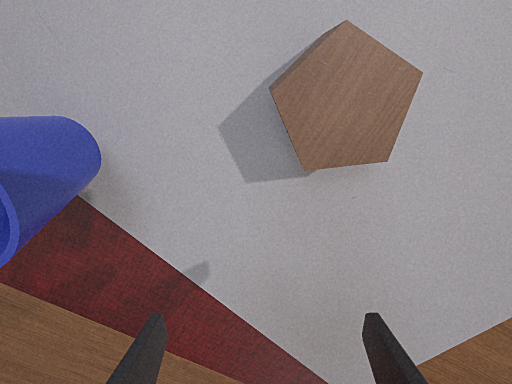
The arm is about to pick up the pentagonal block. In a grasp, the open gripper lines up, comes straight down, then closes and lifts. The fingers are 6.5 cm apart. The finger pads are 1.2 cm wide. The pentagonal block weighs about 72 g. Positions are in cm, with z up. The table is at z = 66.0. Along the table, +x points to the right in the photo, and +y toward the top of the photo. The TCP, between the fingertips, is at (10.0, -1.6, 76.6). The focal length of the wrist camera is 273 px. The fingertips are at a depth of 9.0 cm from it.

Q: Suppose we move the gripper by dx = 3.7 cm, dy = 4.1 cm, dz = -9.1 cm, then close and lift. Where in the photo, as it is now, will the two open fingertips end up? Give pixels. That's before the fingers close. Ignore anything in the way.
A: (269, 140) and (383, 137)

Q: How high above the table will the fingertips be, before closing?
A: 1.5 cm

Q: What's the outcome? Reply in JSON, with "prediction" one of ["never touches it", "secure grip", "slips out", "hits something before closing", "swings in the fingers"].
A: {"prediction": "secure grip"}

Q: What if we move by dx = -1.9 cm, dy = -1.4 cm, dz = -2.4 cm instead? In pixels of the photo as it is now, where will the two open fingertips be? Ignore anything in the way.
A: (143, 300) and (293, 299)

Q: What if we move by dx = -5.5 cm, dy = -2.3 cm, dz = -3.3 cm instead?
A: (79, 300) and (215, 298)

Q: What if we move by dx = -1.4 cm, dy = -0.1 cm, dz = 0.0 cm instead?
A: (124, 327) and (320, 325)

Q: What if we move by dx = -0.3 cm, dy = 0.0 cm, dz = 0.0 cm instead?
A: (158, 325) and (355, 324)

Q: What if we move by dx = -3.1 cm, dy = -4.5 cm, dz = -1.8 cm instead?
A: (123, 361) and (264, 360)

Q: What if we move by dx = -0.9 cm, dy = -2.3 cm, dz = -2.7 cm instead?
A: (170, 310) and (313, 309)

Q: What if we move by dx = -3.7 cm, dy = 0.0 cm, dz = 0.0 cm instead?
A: (55, 323) and (250, 322)
